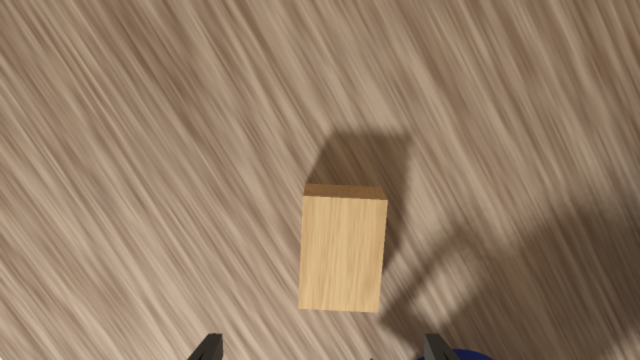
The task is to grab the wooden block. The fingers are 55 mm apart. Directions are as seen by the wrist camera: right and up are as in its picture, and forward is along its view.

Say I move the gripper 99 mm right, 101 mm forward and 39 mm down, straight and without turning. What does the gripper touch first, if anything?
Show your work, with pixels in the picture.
Path of the gripper's tip: [323, 344] to [527, 353]
Height above the table: 113 mm to 22 mm
Nothing is in the way.
Answer: Nothing

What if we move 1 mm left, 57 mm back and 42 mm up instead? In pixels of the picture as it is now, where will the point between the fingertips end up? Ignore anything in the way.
[320, 199]

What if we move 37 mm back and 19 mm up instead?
[324, 312]

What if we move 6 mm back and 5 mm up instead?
[323, 333]
